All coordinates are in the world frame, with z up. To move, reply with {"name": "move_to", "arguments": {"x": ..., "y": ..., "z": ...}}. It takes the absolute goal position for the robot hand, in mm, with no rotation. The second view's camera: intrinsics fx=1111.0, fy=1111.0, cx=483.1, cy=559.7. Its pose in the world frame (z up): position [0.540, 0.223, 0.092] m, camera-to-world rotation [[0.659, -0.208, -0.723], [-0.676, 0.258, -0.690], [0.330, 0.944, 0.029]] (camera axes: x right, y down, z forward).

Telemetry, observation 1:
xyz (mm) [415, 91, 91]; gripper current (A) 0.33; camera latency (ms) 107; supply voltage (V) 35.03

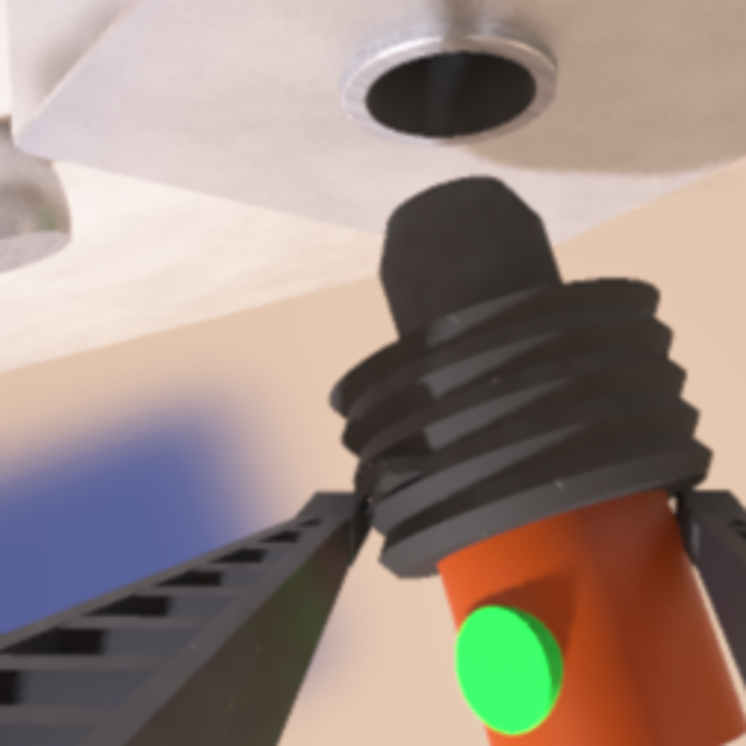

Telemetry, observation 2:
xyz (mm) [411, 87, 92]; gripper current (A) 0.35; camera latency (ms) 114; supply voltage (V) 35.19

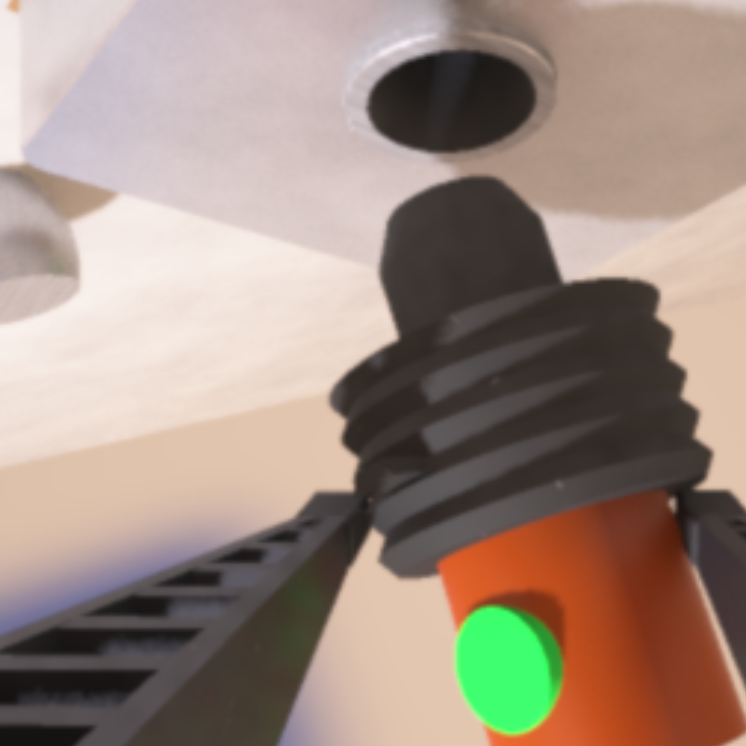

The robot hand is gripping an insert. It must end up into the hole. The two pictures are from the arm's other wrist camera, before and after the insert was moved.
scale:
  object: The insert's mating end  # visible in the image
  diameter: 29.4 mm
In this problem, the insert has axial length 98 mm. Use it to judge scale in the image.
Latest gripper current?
0.35 A
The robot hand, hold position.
{"name": "move_to", "arguments": {"x": 411, "y": 87, "z": 92}}
